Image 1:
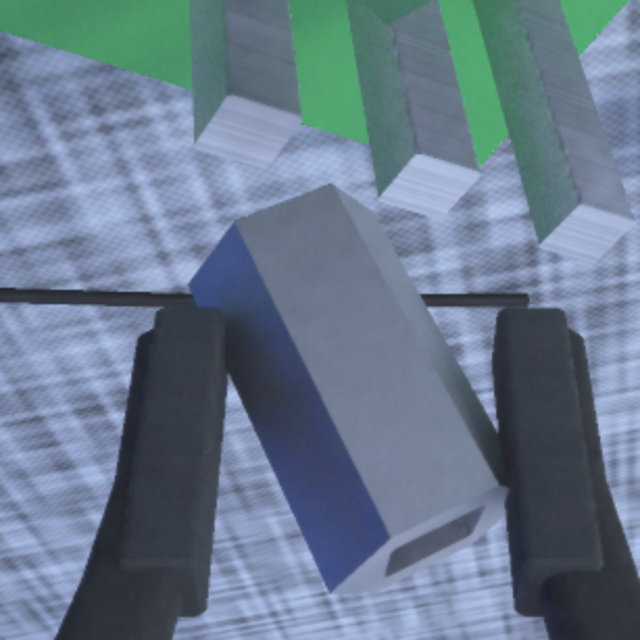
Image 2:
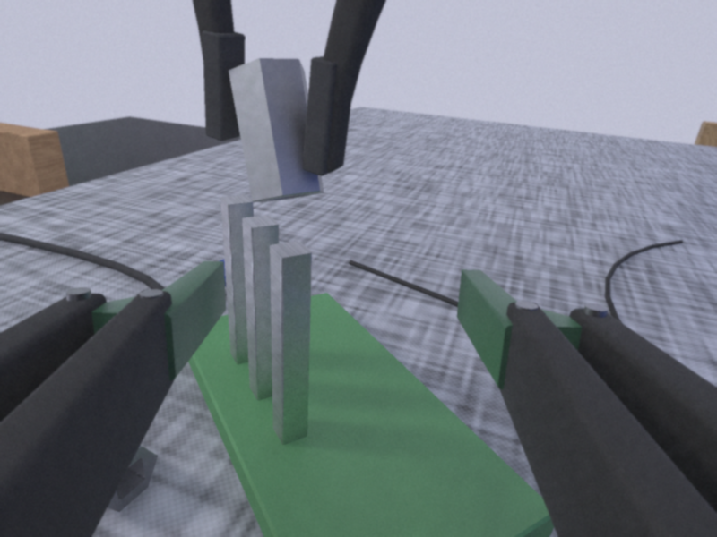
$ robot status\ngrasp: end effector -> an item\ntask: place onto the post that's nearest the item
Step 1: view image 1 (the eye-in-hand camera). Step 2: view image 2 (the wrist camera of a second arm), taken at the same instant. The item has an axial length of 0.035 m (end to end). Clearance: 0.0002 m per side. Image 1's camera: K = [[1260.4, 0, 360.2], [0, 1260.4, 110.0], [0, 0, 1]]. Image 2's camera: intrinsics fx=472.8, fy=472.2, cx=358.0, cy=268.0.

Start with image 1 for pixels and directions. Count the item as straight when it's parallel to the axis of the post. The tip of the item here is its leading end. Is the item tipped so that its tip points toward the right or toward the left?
Its tip points toward the left.

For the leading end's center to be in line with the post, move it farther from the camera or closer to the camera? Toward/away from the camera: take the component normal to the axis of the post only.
Closer

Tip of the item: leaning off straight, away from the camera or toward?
Toward

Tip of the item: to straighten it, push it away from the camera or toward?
Away

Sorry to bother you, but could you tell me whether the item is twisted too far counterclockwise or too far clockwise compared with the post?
Counterclockwise

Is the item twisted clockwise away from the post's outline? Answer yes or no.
No

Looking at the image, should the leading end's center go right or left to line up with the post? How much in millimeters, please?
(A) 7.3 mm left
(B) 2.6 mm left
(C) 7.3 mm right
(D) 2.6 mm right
B

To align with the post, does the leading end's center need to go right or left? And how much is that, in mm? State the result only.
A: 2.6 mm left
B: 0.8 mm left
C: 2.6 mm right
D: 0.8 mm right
A

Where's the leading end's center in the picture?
(281, 244)

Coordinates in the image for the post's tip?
(248, 132)

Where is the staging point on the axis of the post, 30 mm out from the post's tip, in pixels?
(265, 357)

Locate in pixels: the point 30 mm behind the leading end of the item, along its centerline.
(410, 496)

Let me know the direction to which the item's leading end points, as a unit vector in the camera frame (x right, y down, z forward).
[-0.44, -0.75, 0.49]

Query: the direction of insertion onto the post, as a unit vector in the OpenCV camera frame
[-0.12, -0.71, 0.69]

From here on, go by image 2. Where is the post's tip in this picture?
(290, 248)

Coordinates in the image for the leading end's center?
(289, 197)

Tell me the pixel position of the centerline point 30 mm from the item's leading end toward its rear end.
(271, 88)

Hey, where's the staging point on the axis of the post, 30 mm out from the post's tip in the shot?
(291, 143)

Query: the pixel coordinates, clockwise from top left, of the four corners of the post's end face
(269, 245), (299, 240), (312, 252), (281, 257)

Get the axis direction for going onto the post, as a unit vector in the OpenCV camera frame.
[-0.06, 0.90, 0.43]

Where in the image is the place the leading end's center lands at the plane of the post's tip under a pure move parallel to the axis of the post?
(289, 243)

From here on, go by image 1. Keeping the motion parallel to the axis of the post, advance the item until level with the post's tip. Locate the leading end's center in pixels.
(272, 147)

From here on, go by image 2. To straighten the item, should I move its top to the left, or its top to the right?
Top to the right

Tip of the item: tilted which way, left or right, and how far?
10° to the right
